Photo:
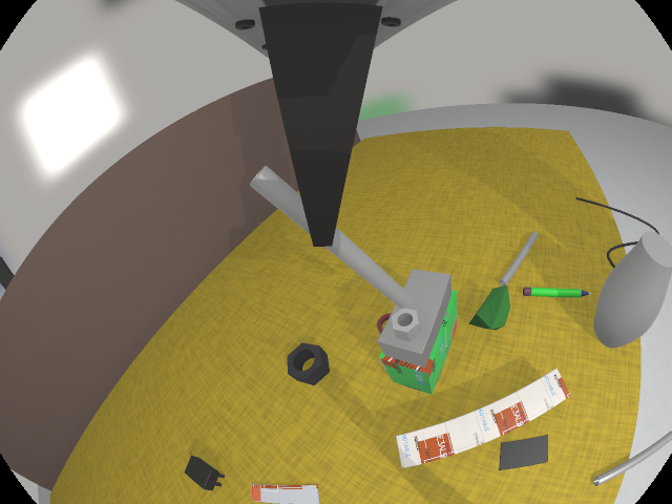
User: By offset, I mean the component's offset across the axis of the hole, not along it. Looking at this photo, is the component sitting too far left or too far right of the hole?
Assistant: It's sitting too far right.
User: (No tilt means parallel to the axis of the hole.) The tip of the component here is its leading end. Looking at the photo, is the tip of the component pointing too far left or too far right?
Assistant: It's pointing too far right.
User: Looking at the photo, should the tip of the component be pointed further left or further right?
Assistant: It should be pointed further left.
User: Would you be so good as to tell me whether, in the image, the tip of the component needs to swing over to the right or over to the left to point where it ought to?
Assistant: It needs to swing 20° over to the left.
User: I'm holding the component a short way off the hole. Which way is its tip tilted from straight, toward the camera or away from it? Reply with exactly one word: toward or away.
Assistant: away
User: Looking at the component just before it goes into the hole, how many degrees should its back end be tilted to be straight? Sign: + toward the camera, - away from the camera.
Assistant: -2°
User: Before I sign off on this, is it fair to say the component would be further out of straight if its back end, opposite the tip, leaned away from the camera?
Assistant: No
